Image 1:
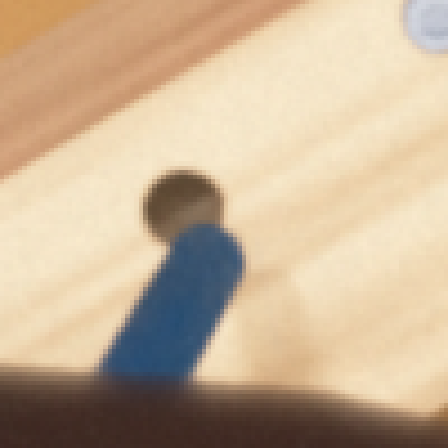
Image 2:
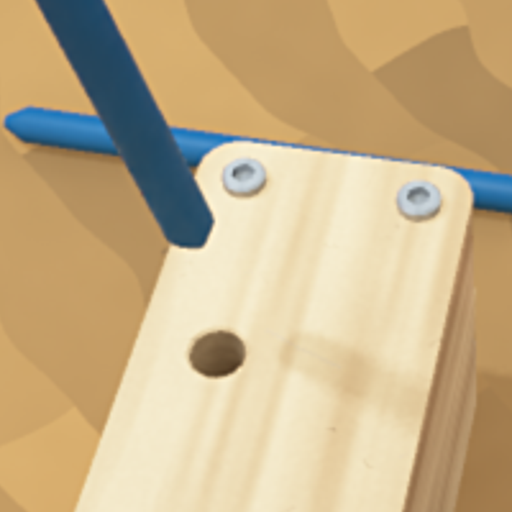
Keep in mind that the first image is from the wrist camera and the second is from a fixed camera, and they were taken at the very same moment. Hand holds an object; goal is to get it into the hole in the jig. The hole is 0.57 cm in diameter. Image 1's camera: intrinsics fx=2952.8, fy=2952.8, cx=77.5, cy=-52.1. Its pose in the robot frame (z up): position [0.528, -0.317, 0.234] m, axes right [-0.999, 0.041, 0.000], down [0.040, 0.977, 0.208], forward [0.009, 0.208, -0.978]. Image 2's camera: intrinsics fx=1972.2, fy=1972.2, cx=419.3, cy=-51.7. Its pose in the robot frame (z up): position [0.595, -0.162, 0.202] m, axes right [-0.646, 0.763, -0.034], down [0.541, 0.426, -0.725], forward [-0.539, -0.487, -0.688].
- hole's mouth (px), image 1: (184, 211)
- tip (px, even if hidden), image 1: (213, 249)
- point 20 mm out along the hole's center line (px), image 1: (195, 305)
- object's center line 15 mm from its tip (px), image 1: (178, 311)
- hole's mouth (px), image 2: (217, 352)
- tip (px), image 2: (198, 242)
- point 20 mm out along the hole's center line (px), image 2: (195, 226)
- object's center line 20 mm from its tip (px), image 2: (134, 121)
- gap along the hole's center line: 0.015 m
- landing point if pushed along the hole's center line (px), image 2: (214, 332)
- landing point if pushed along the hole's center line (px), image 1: (203, 184)
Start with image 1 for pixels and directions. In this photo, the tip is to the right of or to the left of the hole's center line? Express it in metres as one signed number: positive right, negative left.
0.002
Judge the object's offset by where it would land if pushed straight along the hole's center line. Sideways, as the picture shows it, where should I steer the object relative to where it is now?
Further left
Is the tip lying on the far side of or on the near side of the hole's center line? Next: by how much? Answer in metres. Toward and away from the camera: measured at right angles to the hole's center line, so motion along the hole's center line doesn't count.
0.002 m to the near side
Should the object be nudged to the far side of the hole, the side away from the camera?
Yes
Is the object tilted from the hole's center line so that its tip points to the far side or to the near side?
far side
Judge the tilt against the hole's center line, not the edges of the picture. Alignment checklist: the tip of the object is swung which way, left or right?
right
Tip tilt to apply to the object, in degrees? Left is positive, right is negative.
+9.9°
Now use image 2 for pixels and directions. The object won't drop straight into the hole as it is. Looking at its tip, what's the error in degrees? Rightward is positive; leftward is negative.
+10.5°
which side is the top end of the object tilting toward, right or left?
left
